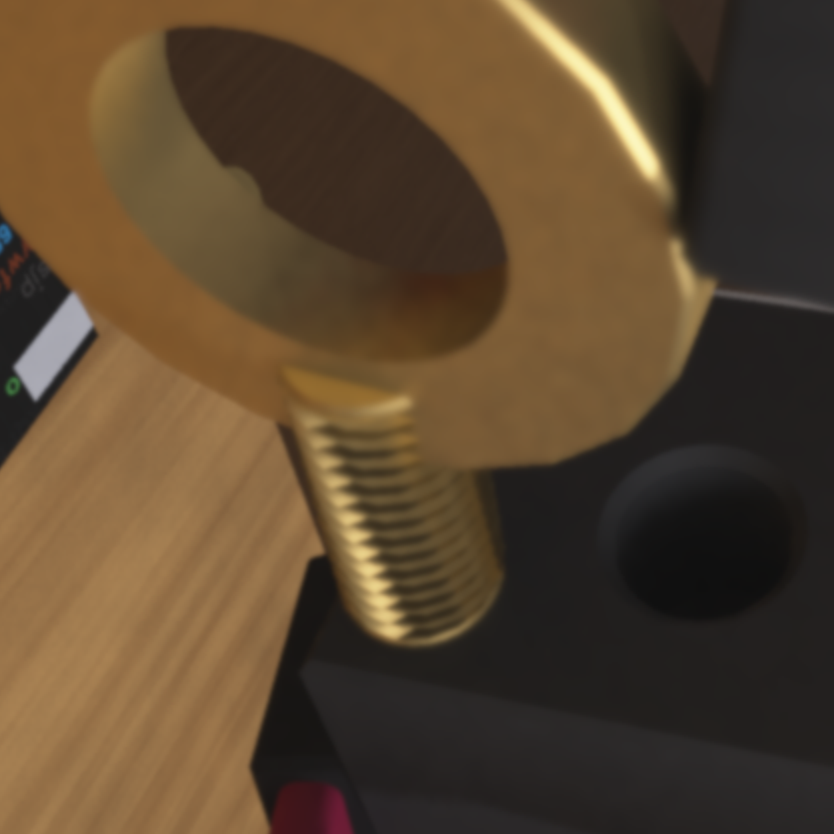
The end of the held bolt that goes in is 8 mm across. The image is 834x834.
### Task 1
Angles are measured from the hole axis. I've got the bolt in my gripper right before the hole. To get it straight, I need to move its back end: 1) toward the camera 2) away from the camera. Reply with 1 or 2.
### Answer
2

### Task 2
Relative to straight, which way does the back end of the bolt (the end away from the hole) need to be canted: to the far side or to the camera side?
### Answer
Far side

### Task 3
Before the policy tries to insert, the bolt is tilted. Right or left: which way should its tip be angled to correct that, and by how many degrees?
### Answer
Right, 4 degrees

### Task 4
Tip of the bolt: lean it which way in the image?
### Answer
Right

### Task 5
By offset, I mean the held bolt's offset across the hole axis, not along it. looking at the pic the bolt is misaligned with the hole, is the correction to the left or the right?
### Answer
to the right

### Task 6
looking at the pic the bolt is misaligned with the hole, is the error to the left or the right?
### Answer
to the left
